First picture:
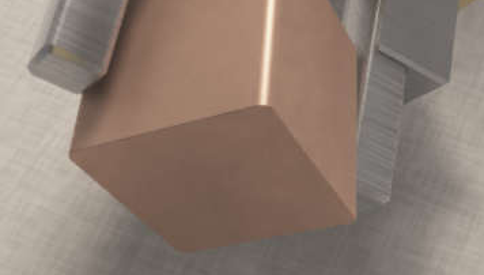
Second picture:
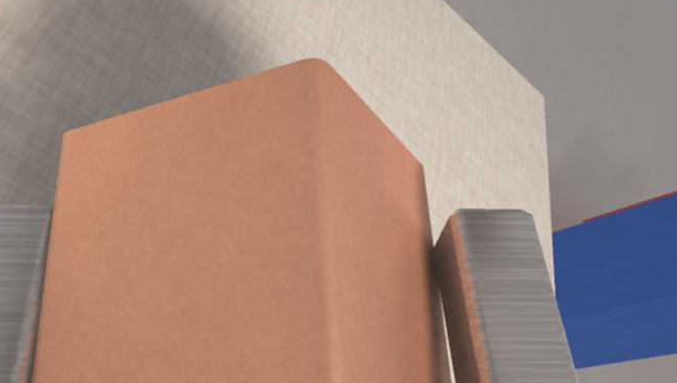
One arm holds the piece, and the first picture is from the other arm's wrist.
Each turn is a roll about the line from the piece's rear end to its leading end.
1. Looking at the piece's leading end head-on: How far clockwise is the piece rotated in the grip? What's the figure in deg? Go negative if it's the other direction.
+30
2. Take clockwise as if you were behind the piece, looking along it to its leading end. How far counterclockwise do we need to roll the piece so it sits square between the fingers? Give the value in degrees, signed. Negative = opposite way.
-30
